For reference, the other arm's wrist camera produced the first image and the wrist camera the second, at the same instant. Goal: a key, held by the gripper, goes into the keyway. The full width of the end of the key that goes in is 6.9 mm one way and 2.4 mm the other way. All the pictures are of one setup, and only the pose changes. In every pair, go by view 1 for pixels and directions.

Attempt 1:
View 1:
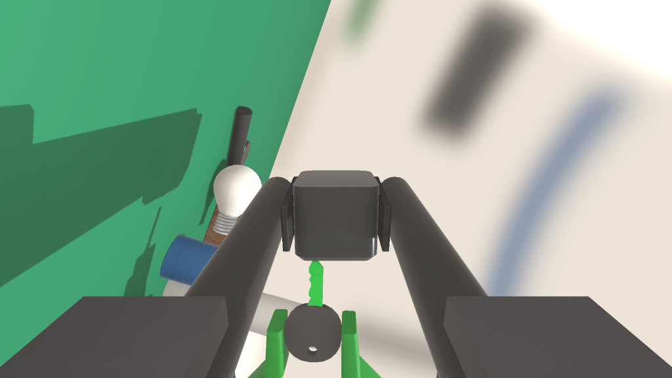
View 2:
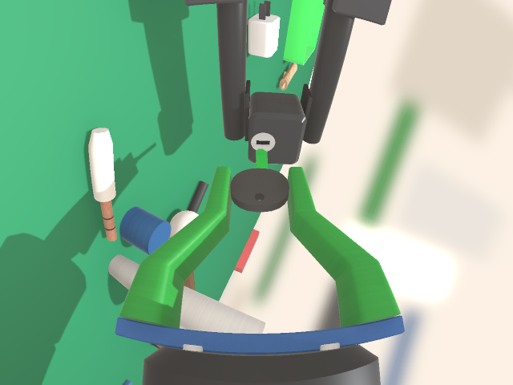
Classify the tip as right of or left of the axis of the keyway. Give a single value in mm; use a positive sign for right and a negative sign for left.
-1.6
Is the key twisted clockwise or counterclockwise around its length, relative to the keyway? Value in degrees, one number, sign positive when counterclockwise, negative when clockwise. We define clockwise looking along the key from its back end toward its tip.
2
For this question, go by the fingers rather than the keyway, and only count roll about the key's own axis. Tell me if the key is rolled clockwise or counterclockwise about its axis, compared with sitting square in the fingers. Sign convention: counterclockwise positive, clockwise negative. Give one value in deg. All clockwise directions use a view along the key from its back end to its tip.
0
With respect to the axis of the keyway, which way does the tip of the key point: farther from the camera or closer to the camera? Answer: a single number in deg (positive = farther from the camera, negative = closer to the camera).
9

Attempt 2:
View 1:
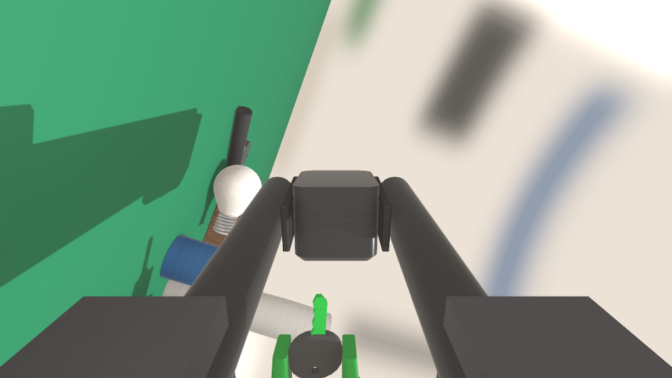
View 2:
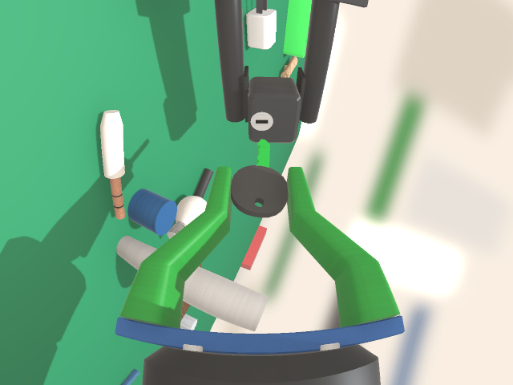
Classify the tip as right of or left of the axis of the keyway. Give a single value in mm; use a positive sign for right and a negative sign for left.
-0.1
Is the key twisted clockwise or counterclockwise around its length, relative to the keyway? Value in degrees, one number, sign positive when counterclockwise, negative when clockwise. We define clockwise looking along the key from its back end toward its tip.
-10
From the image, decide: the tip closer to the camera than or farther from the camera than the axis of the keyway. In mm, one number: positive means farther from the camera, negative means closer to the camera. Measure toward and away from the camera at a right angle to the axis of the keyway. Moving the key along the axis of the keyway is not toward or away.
-2.1
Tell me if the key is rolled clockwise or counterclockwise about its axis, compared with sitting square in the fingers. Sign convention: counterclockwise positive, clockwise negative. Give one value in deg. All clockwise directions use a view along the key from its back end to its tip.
-9
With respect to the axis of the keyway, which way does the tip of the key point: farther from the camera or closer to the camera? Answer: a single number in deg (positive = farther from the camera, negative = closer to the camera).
-4
